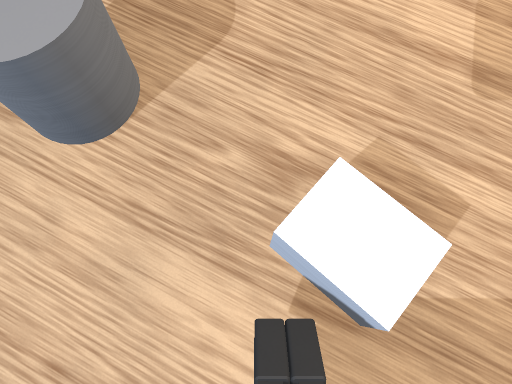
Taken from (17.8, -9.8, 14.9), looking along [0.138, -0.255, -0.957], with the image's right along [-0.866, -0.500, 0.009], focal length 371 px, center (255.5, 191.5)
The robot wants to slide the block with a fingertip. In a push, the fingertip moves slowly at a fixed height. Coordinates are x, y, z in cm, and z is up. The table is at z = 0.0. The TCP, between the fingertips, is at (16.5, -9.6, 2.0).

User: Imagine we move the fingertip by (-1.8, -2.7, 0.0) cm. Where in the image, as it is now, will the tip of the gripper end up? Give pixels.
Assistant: (370, 287)

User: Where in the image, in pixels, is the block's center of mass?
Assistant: (350, 245)

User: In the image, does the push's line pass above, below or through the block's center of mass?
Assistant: Below it

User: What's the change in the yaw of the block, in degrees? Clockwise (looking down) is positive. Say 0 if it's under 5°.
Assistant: -33
